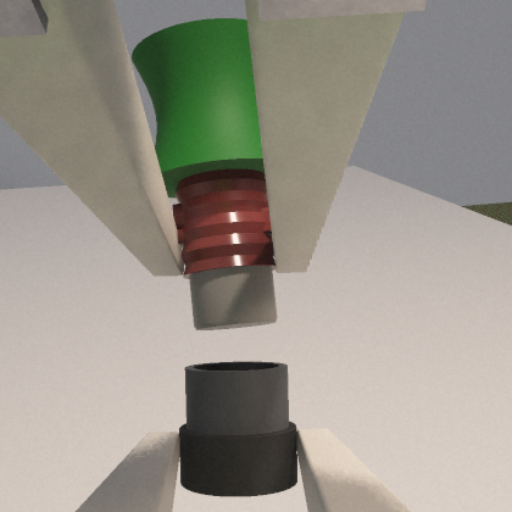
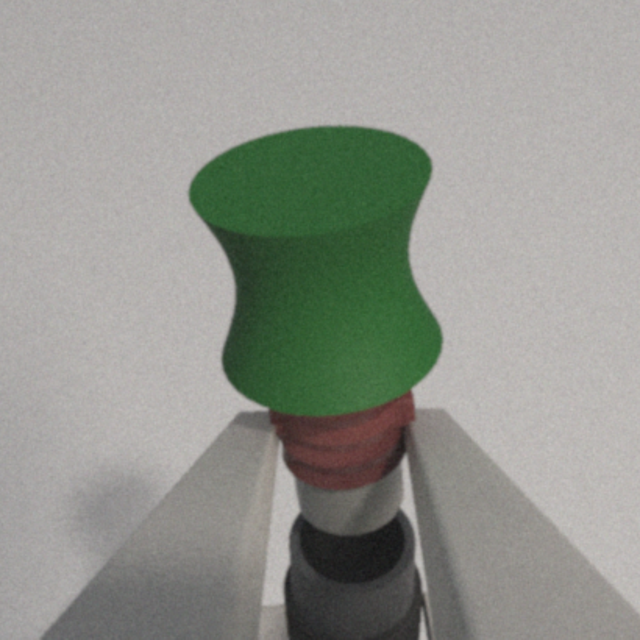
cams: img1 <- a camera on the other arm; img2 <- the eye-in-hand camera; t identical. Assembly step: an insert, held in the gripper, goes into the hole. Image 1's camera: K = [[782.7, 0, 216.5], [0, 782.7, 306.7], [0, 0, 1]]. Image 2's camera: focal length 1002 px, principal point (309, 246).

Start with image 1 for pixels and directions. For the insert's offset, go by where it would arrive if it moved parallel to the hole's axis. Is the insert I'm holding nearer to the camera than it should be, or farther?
It's farther than it should be.
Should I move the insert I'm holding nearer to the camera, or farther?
I should move it nearer.
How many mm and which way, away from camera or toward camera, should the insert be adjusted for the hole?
1.9 mm toward the camera.
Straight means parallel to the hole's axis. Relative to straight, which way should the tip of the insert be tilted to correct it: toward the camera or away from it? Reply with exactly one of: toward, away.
away
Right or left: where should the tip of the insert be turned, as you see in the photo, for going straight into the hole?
left
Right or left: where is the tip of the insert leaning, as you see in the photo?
right
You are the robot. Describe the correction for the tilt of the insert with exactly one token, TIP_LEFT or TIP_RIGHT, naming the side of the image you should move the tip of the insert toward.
TIP_LEFT
